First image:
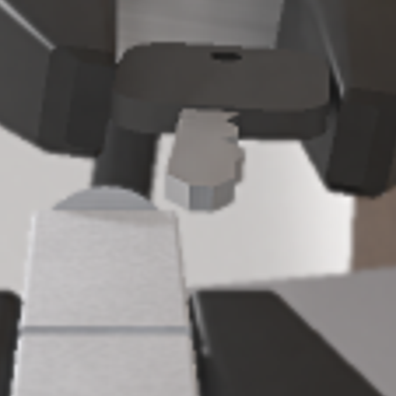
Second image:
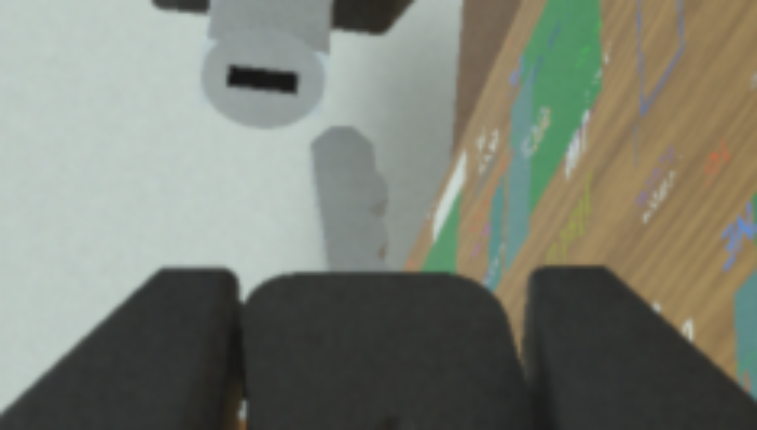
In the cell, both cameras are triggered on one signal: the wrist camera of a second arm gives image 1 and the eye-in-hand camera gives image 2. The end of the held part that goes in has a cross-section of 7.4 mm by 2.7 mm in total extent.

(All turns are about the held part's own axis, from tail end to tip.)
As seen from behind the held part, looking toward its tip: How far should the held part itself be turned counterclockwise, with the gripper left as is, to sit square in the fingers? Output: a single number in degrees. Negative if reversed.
7.2
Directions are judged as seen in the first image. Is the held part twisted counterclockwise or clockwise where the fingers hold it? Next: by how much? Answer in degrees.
counterclockwise, 7.2°
